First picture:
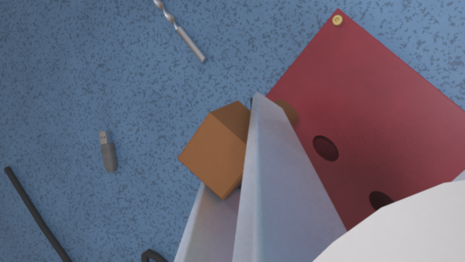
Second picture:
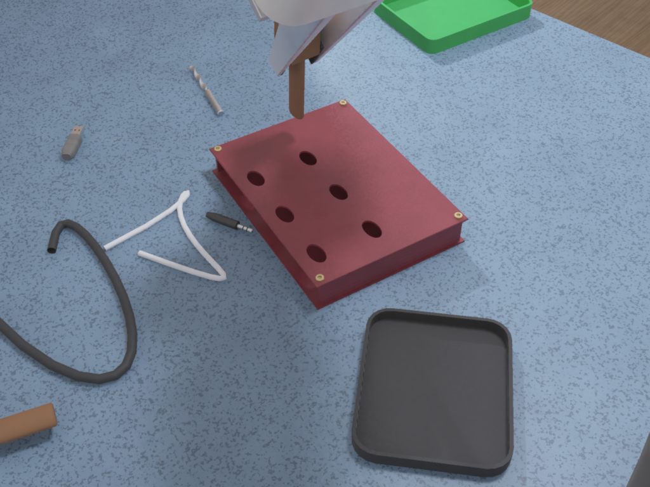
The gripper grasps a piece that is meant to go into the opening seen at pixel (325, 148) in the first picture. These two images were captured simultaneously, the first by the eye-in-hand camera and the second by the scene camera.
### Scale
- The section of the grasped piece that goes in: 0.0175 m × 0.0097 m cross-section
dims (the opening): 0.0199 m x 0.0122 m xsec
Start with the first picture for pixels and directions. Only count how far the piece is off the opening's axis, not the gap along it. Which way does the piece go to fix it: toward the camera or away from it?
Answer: Toward the camera, 12 mm.

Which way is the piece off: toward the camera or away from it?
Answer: Away from the camera, 12 mm.

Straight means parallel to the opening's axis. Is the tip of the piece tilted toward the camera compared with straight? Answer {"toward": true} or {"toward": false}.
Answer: {"toward": false}

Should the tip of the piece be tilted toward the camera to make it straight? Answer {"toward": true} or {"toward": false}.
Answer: {"toward": true}

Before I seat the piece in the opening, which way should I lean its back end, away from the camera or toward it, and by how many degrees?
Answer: Away from the camera, by 4 degrees.

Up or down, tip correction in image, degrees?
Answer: Down 10°

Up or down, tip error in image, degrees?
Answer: Up 10°

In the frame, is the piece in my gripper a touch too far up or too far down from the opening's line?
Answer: up
